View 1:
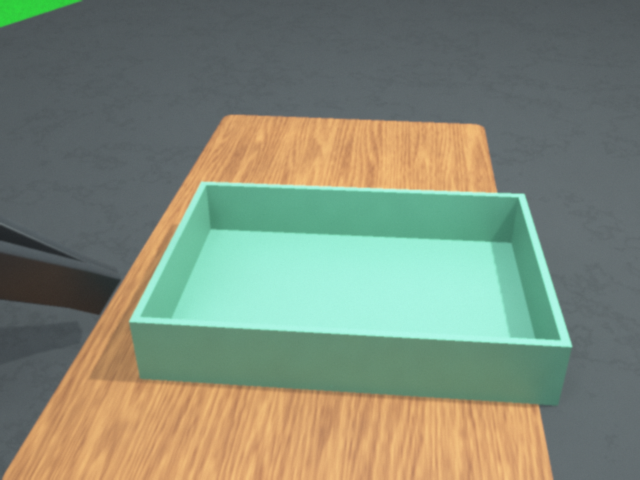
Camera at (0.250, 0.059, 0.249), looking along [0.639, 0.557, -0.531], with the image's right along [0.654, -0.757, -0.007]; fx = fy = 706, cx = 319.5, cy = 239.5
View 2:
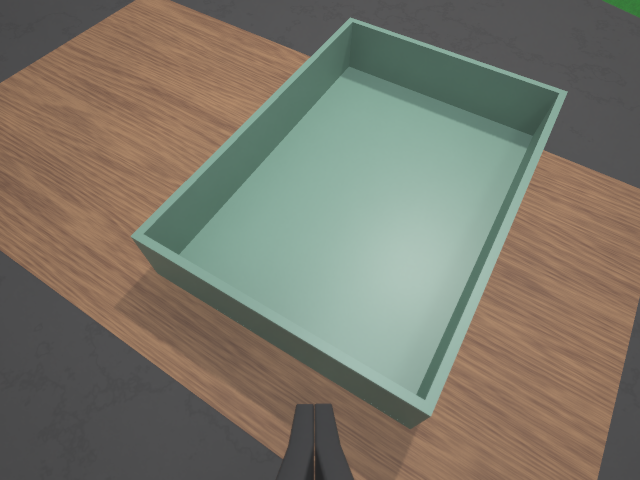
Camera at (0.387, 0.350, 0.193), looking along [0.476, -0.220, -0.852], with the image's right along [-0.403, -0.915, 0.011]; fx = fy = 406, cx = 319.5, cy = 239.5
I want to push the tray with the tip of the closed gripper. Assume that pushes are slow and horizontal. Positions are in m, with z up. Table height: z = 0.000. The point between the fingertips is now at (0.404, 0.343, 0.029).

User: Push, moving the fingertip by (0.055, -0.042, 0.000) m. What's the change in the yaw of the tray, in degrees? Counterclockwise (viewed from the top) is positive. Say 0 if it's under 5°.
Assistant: 0
